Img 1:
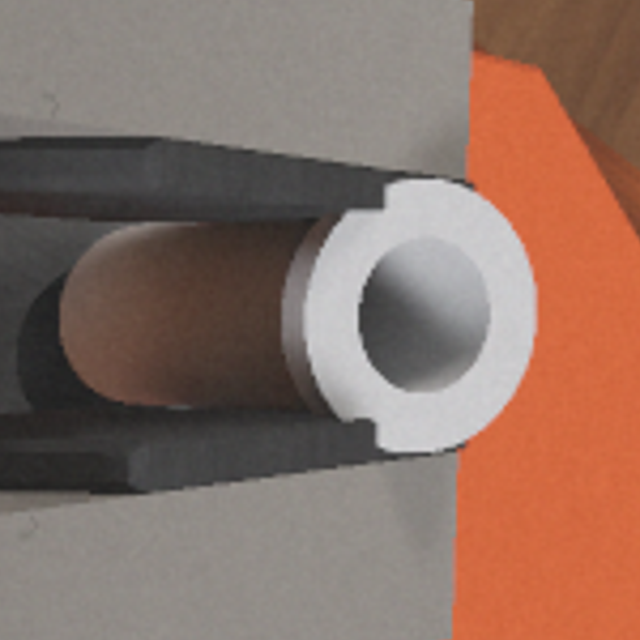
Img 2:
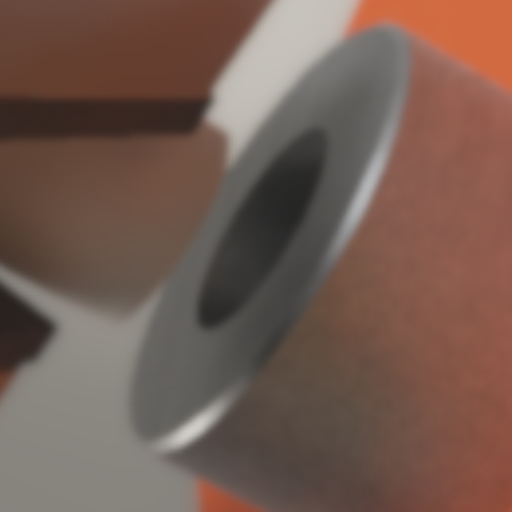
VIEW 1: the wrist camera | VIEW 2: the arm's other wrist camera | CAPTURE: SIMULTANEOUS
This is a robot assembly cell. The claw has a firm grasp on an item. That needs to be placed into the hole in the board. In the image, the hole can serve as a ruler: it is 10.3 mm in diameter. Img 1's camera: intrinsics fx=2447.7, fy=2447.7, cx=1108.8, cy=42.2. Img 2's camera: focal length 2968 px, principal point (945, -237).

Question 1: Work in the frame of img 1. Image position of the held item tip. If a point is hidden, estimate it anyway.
(144, 314)
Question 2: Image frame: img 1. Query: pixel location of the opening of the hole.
(105, 351)
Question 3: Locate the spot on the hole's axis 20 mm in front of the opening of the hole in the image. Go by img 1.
(306, 356)
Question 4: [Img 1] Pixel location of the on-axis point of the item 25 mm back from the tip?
(411, 315)
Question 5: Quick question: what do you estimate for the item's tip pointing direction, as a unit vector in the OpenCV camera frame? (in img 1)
[-0.77, 0.07, 0.63]
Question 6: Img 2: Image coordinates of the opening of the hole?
(261, 227)
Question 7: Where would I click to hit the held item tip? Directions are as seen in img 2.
(167, 226)
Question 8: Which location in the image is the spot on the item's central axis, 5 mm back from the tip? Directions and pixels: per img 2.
(70, 173)
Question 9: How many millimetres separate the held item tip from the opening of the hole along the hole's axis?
3.6 mm
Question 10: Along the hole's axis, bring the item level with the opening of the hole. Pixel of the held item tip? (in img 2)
(234, 263)
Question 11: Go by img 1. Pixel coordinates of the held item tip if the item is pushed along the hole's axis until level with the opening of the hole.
(111, 314)
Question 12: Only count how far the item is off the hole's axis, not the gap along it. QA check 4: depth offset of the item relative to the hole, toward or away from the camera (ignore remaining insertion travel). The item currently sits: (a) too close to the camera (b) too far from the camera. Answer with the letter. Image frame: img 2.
b
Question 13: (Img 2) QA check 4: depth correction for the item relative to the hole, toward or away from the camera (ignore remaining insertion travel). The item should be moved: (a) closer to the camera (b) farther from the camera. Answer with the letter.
a
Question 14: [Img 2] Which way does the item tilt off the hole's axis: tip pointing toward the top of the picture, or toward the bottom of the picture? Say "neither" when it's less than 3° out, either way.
neither
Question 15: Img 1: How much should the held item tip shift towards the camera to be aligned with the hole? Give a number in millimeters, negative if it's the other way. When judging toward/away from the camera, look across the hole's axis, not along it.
0.2
